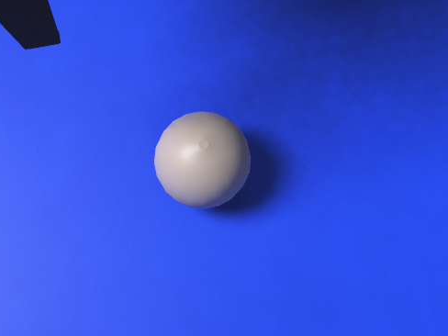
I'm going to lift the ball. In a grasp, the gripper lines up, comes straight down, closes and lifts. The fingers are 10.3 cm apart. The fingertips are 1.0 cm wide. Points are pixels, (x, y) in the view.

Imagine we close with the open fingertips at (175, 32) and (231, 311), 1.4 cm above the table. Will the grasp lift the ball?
Yes.
